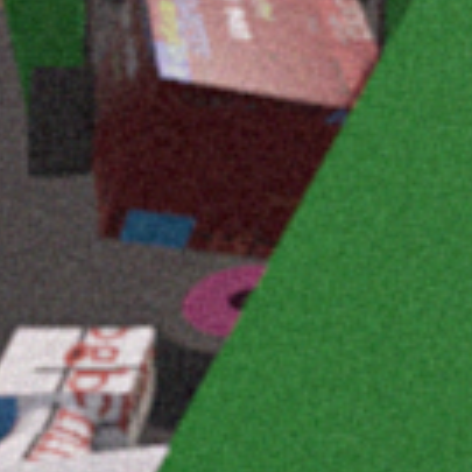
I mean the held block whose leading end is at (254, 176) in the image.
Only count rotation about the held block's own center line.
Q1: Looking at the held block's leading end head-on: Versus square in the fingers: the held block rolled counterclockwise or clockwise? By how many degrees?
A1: Clockwise, 19 degrees

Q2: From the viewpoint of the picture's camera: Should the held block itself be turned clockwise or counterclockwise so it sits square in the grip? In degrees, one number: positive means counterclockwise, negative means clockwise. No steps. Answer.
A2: 19

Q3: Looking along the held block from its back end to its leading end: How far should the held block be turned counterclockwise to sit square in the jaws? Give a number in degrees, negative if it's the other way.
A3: -19
